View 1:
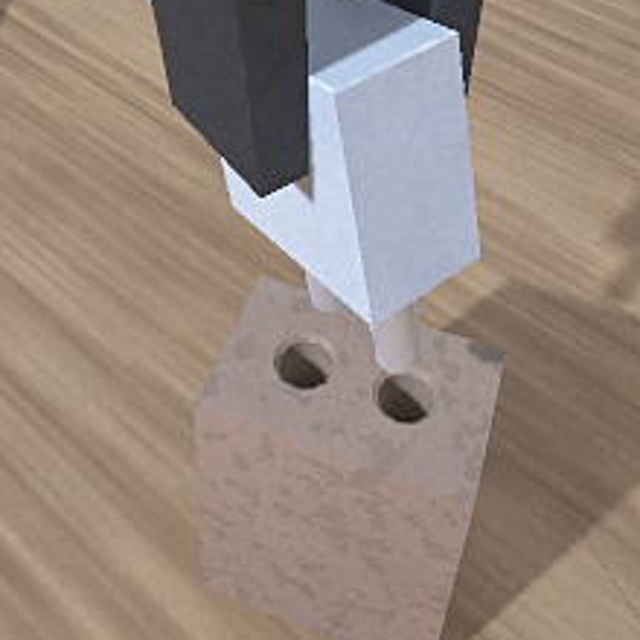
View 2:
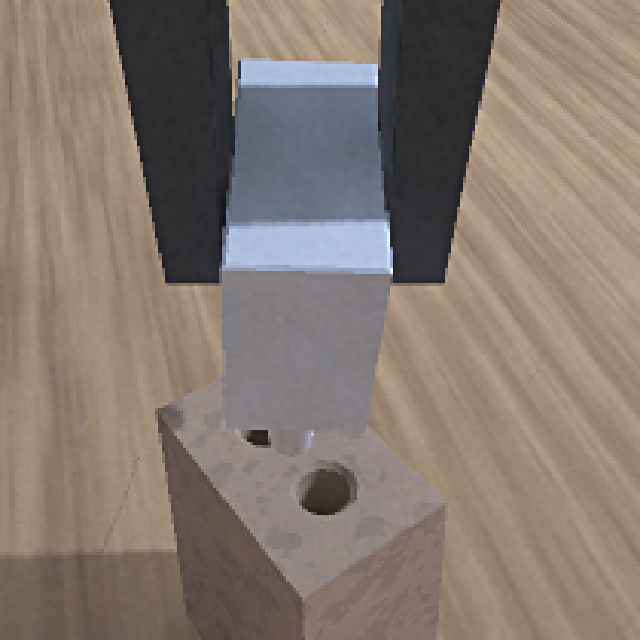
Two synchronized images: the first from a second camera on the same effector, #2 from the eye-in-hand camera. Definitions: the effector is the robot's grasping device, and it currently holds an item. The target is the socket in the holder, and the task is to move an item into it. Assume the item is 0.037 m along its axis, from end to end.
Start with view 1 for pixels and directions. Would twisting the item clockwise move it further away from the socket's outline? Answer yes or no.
Yes
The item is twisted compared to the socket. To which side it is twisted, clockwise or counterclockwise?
Clockwise
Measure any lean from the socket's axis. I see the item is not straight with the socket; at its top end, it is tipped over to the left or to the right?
It is tipped to the left.
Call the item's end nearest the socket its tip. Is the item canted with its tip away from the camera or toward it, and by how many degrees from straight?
Tip toward the camera, 7°
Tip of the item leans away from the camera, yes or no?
No
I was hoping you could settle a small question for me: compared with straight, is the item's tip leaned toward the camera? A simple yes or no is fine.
Yes
